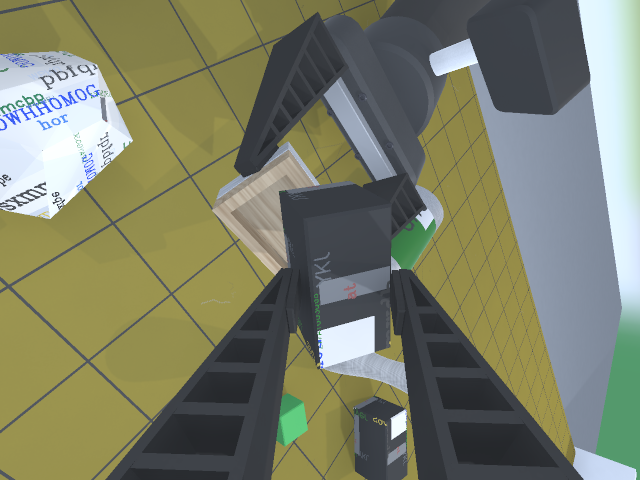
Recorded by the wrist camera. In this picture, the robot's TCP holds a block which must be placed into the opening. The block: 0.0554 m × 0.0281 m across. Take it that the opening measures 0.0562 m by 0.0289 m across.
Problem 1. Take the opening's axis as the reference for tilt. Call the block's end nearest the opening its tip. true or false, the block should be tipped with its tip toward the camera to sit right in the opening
true
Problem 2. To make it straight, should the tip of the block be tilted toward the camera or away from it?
The tip should be tilted 8° toward the camera.
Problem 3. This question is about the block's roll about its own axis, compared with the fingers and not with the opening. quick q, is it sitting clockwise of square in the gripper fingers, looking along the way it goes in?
no
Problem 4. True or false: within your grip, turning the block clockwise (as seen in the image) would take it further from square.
False
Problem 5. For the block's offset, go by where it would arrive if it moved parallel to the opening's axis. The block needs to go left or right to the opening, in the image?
Left
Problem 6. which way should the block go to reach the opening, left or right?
left
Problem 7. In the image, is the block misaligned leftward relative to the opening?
No
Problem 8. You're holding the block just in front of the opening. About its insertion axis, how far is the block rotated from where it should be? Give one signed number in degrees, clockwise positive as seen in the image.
+31°
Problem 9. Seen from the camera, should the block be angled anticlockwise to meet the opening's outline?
Yes
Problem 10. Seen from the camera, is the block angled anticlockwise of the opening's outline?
No
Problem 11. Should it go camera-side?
No.
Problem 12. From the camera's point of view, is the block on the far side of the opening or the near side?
The near side
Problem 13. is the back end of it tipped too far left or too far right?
right
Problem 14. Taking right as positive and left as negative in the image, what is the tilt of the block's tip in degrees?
-14°
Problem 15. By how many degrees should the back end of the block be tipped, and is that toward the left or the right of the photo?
14°, toward the left.
